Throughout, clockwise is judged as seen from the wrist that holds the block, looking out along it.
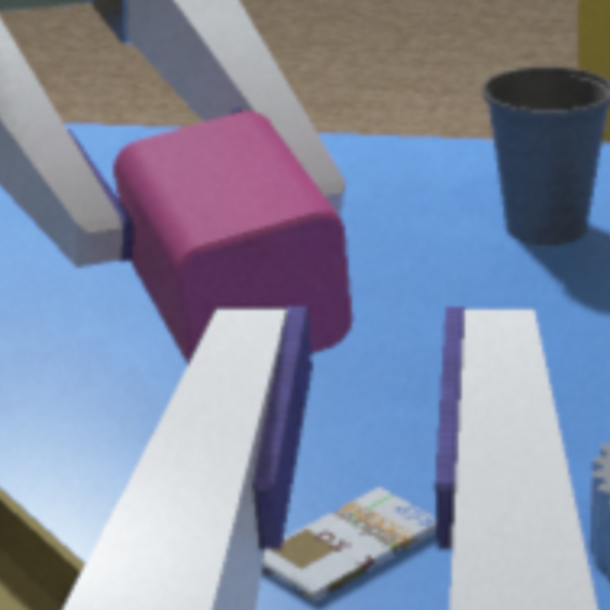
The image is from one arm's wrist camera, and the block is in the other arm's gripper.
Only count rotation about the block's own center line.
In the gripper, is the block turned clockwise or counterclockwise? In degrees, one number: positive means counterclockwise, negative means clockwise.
-11
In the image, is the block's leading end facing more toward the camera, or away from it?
Toward
